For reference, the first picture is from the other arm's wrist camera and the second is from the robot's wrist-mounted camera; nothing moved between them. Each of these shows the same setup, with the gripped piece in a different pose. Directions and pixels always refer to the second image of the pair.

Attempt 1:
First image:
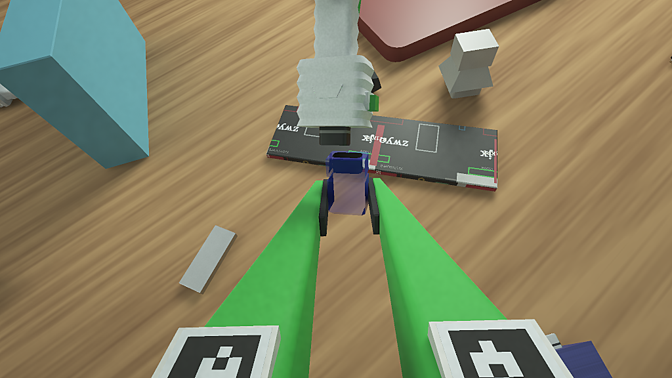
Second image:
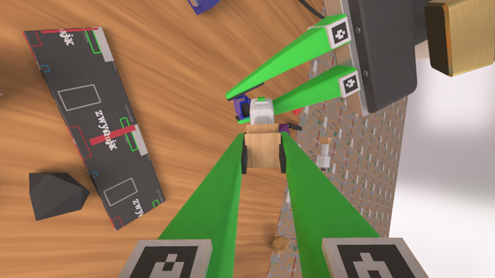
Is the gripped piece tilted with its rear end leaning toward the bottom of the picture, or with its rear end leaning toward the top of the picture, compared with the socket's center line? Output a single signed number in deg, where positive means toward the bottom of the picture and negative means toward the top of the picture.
3
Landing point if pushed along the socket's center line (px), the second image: x=259, y=109
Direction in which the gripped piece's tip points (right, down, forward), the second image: [0.04, -0.44, 0.90]

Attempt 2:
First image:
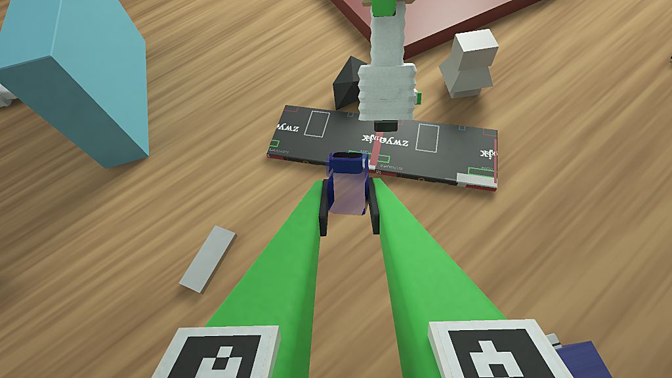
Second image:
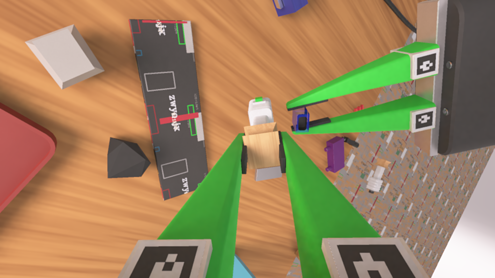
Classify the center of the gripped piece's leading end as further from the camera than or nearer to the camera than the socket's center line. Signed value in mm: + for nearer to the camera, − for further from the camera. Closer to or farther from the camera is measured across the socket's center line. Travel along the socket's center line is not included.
18
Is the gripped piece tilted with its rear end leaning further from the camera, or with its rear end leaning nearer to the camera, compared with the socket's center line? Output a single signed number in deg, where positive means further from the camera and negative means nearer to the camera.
0
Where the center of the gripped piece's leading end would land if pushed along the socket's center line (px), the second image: x=261, y=111
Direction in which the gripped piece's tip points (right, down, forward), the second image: [0.04, -0.44, 0.90]

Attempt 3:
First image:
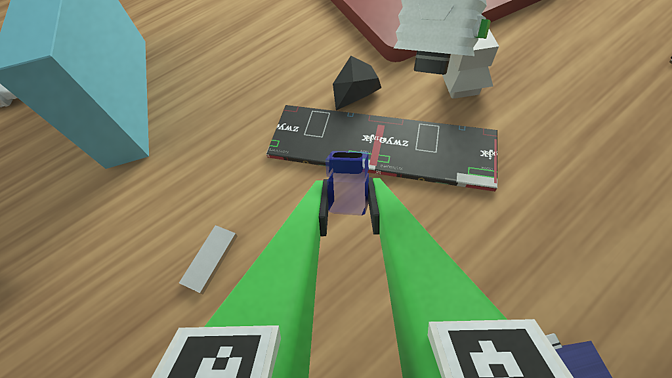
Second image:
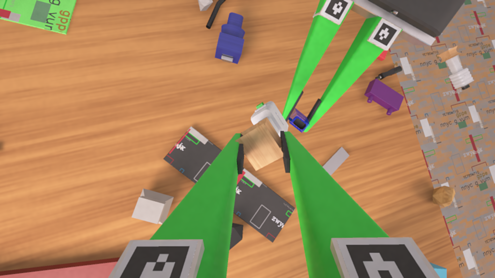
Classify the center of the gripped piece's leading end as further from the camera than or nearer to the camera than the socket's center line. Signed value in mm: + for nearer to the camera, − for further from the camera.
21
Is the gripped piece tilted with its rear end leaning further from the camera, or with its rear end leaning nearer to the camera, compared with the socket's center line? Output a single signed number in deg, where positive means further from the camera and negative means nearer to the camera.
-5
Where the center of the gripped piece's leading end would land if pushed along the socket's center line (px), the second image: x=272, y=106
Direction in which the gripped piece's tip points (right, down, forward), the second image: [0.20, -0.36, 0.91]
